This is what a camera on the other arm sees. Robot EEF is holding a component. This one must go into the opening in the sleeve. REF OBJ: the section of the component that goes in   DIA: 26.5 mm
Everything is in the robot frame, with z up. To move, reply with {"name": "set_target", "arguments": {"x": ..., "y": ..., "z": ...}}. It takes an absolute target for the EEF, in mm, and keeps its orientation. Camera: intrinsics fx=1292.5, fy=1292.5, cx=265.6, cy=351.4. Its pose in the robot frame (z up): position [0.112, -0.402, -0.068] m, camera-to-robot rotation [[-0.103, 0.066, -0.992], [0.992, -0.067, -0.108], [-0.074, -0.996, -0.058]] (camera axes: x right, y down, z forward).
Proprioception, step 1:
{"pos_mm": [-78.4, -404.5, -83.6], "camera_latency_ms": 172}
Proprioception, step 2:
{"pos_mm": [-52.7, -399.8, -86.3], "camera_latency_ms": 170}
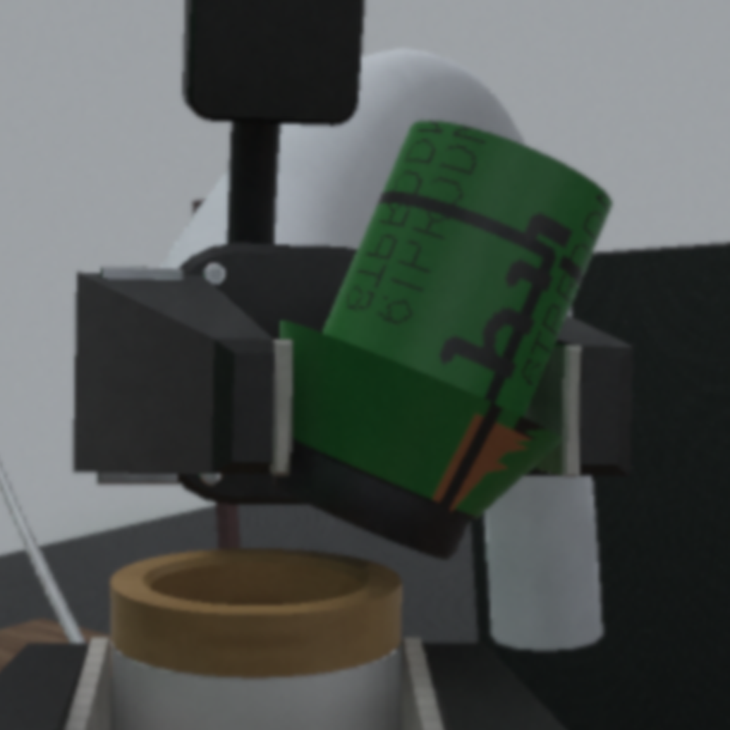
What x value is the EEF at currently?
-52.7 mm

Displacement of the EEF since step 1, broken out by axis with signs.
[25.7, 4.7, -2.7]
